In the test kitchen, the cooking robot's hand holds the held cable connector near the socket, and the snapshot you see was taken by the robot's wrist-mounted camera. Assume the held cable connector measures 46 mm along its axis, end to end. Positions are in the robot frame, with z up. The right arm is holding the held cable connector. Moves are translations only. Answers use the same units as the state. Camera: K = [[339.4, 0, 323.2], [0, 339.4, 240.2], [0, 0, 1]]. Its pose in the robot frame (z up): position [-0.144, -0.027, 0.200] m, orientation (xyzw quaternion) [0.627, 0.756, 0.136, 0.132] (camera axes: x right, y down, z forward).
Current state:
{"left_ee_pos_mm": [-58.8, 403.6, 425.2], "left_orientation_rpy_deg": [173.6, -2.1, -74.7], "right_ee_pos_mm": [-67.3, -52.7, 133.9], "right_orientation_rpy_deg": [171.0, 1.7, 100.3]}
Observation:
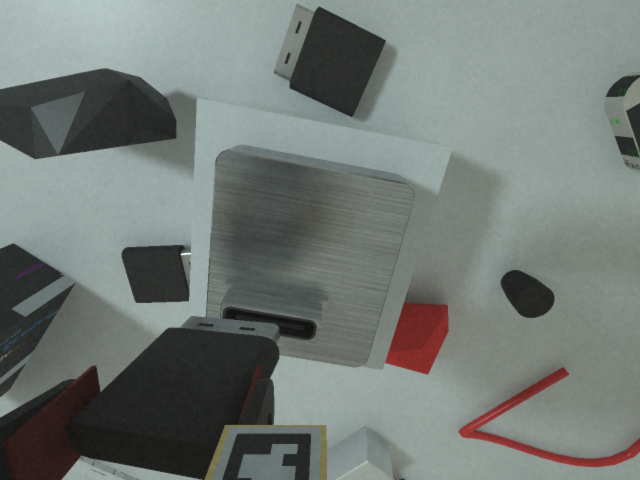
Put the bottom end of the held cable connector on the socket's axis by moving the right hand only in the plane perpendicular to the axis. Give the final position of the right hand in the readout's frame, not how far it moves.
[-63.5, -41.7, 133.9]
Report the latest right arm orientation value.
[171.0, 1.7, 100.3]
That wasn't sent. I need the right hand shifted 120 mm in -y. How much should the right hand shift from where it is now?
[0.0, -120.0, 0.0]
